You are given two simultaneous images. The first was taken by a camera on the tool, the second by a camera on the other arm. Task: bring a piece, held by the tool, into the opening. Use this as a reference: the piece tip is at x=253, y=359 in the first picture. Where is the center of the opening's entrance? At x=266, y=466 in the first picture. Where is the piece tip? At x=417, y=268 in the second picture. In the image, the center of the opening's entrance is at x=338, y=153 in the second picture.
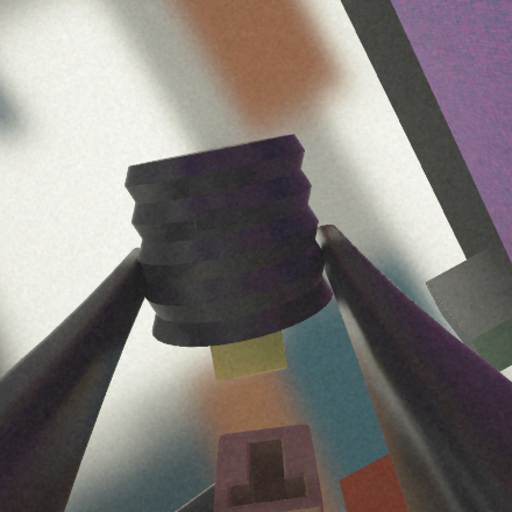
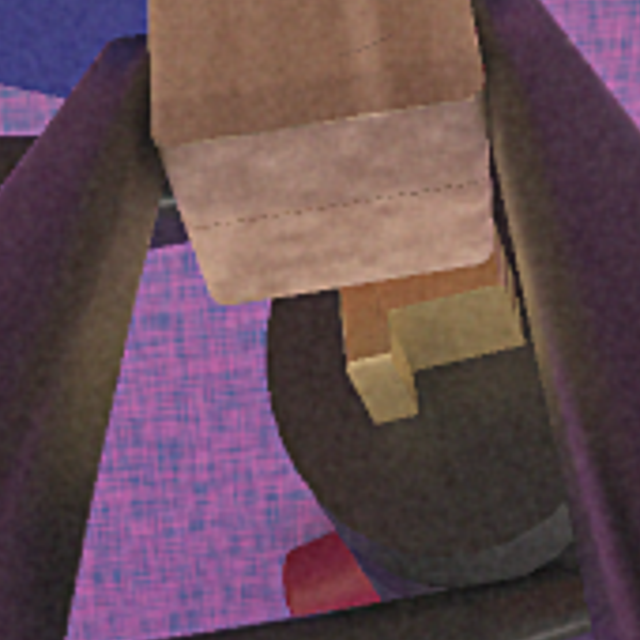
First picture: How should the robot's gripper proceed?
Tilt the piece's back end 3.9° right and 8.6° to the near side, pivoting on its leading end. Shift the piece 0.0051 m to the near side. Then guide it straight in.
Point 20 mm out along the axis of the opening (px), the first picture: x=255, y=383
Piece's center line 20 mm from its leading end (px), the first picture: x=236, y=271
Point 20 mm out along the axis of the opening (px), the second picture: x=359, y=263
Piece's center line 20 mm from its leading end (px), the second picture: x=459, y=365
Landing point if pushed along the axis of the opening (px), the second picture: x=401, y=146
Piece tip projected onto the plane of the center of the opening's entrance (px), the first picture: x=263, y=448
